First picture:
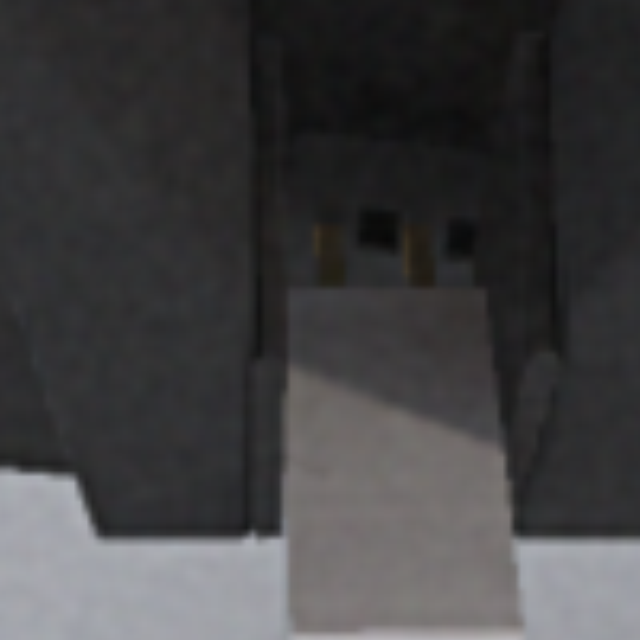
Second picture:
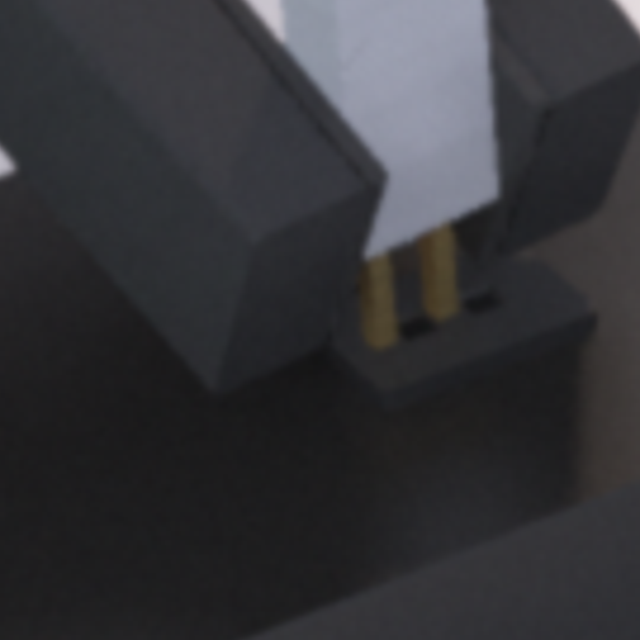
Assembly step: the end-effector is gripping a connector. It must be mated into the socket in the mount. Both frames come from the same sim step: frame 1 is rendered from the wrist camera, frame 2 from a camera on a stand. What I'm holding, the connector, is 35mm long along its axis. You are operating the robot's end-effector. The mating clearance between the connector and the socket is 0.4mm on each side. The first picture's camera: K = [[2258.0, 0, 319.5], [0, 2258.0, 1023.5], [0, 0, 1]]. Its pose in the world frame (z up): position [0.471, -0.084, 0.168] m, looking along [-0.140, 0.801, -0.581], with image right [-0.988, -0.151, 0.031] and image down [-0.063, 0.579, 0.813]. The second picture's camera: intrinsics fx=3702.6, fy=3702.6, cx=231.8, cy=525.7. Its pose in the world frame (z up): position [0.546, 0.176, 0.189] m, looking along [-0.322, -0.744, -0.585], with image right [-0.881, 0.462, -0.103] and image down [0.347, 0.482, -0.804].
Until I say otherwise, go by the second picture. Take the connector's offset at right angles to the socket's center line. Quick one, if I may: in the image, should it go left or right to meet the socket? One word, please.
right
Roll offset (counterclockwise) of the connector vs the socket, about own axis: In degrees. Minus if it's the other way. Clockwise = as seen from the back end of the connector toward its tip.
+7
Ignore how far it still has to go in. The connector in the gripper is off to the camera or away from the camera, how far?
To the camera, 2 mm.
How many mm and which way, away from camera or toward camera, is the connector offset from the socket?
2 mm toward the camera.
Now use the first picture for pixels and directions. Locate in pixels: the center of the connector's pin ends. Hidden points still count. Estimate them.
[372, 235]
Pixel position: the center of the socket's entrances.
[423, 236]
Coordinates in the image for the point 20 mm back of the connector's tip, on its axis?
[389, 467]
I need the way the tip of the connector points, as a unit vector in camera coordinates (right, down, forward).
[-0.03, -0.81, 0.58]
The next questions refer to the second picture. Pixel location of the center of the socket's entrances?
[448, 312]
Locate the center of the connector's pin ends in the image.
[411, 326]
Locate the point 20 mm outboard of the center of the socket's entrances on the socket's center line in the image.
[427, 46]
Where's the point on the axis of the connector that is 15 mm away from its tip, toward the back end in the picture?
[393, 129]
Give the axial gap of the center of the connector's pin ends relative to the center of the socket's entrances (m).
0.000
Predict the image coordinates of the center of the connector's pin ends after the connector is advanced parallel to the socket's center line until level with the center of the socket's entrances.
[411, 328]
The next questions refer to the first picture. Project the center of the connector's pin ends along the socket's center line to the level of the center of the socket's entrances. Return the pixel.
[372, 233]
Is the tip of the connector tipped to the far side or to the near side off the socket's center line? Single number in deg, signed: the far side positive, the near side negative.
0
